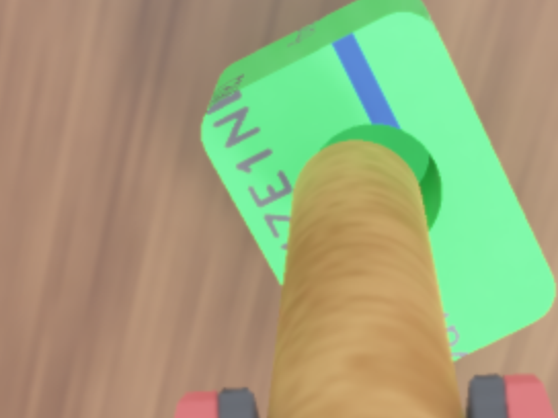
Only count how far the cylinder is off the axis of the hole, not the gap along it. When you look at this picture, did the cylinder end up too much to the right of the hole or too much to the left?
left
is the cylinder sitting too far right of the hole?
no
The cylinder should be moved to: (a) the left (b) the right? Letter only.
b
